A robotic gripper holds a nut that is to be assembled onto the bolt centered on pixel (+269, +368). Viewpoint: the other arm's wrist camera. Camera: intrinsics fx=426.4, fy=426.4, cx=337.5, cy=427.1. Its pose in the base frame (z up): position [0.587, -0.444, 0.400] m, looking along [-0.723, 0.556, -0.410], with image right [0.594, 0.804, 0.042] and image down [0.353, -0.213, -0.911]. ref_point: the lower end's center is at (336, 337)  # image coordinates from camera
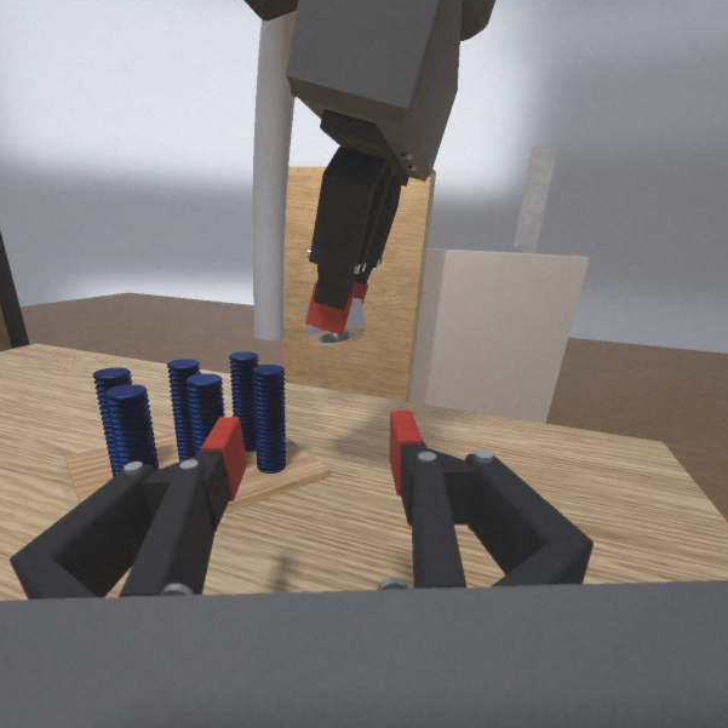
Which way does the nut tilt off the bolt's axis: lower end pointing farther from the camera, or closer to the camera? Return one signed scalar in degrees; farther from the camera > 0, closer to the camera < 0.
-30
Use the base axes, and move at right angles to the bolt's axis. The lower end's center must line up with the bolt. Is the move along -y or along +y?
-y
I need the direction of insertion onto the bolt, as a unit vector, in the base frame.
[0.00, 0.00, -1.00]
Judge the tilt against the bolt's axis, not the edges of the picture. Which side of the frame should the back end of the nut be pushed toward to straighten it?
Right
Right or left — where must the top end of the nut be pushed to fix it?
It must be pushed to the right.
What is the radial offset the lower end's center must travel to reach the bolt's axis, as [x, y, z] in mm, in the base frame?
[-31.3, -27.3, 0.0]
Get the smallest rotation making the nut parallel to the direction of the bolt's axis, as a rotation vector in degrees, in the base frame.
[8, 30, 0]
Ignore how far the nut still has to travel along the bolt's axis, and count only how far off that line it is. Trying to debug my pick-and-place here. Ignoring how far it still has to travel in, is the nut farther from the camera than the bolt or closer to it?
Closer
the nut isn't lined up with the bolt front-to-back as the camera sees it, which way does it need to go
back, away from the camera
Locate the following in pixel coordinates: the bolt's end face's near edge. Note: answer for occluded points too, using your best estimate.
(267, 372)
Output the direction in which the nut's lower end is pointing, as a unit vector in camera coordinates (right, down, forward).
[0.16, 0.98, -0.08]
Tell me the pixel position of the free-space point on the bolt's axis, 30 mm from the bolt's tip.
(267, 318)
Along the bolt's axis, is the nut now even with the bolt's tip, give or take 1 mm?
No
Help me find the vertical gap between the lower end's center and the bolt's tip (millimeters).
23
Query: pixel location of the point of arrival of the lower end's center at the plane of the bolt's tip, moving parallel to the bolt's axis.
(335, 375)
